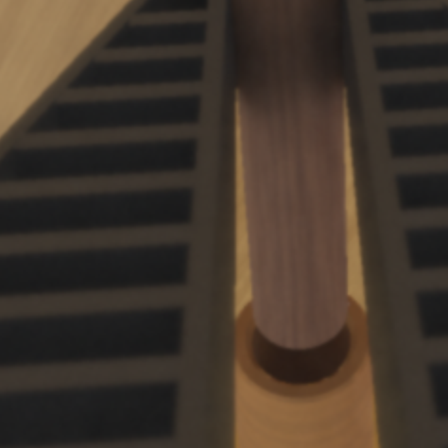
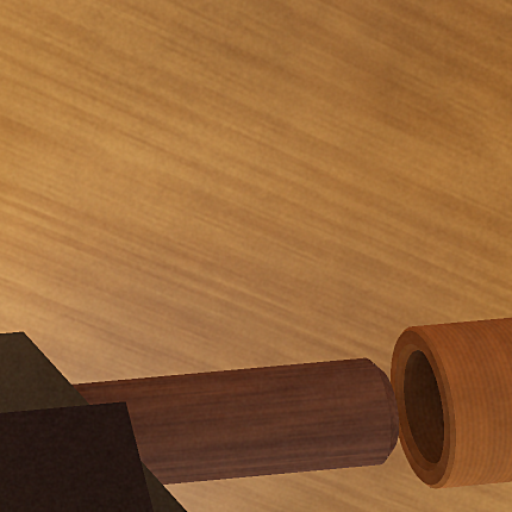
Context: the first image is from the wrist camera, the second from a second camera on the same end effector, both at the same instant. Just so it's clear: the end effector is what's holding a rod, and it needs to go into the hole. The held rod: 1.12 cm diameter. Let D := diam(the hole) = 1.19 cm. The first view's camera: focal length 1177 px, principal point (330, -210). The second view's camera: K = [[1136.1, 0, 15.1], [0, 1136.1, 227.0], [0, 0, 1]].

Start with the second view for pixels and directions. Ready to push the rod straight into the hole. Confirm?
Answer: Yes. It's lined up and straight, so push it straight in.
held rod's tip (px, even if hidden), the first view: (301, 314)
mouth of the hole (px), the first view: (301, 336)
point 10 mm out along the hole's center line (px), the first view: (298, 276)
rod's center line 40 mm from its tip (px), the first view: (288, 45)
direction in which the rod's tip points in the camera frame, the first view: [0.02, 0.89, 0.45]
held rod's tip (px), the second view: (384, 409)
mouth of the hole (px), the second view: (418, 407)
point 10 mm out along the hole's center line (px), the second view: (324, 415)
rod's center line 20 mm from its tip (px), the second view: (196, 426)
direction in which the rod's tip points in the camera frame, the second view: [1.00, -0.09, 0.02]
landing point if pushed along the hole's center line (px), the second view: (418, 406)
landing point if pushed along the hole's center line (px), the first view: (302, 336)
